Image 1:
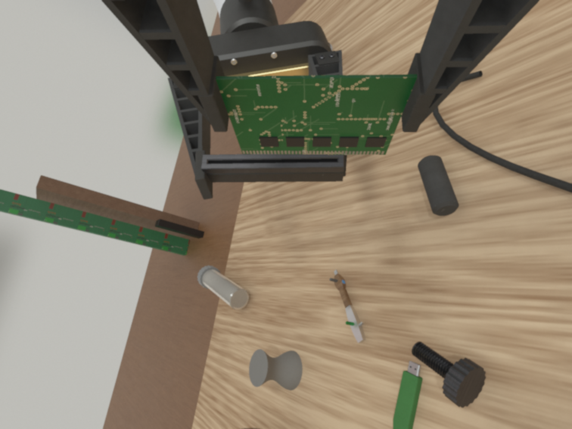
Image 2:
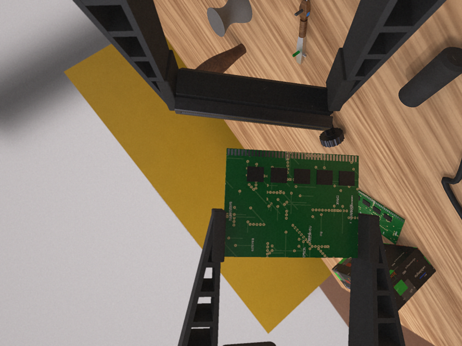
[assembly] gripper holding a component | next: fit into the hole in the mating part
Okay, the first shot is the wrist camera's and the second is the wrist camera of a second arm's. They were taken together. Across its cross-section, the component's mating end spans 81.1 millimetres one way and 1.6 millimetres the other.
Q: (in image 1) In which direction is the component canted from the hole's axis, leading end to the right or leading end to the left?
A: left
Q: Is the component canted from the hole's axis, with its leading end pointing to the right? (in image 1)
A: no
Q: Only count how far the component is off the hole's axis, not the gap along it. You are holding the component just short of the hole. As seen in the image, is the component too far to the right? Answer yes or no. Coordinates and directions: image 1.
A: Yes
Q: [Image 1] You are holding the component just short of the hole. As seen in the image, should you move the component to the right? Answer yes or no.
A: No
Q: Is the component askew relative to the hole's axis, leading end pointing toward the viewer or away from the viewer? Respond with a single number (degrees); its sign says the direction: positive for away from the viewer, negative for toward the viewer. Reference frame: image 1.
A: -1
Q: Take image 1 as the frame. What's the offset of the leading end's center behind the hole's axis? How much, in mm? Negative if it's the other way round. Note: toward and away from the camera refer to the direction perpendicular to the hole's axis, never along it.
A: -9
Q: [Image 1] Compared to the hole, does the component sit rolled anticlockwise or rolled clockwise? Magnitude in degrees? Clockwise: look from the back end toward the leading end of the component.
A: 0 deg
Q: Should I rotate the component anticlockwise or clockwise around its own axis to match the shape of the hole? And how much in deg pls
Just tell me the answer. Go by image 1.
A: 0 deg
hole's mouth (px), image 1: (271, 160)
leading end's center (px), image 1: (312, 153)
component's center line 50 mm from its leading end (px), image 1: (314, 95)
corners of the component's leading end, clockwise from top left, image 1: (245, 151), (382, 152), (382, 154), (245, 154)
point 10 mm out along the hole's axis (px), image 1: (268, 153)
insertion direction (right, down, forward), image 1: [0.11, 0.31, 0.95]
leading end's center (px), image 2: (294, 152)
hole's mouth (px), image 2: (254, 121)
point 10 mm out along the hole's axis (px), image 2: (252, 138)
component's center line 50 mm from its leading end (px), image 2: (292, 237)
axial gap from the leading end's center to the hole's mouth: 15 mm
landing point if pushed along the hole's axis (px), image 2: (296, 127)
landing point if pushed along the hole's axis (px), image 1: (313, 164)
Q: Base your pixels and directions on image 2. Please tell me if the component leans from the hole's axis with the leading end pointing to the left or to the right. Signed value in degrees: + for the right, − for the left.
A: -3
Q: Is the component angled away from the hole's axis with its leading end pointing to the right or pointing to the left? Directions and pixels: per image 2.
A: left
